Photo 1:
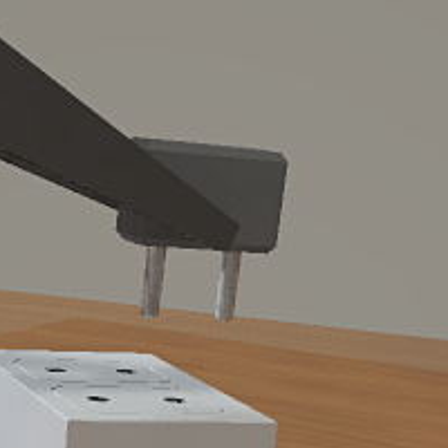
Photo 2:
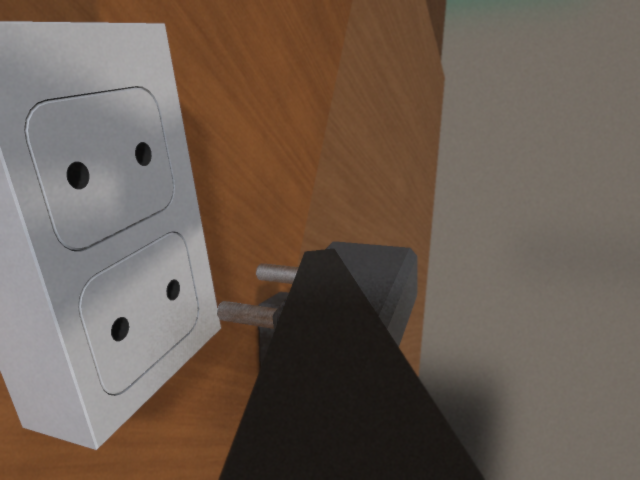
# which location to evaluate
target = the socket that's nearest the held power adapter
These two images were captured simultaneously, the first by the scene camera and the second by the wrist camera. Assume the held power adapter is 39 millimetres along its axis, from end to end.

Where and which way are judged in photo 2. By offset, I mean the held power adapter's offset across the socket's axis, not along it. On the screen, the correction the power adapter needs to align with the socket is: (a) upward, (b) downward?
(b) downward
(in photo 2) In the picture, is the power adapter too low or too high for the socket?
It's too high in the picture.
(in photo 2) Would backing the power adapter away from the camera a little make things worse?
Yes
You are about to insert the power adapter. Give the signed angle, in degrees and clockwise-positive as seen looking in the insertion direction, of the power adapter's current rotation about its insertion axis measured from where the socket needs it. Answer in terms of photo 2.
-2.2°
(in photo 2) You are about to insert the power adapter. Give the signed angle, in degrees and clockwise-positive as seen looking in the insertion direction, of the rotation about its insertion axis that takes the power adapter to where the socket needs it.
+2.2°
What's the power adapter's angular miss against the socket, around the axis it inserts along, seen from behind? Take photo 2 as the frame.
2.2 degrees counterclockwise
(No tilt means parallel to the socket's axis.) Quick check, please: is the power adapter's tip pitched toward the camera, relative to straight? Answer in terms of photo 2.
Yes
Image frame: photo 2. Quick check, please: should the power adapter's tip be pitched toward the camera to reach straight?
No
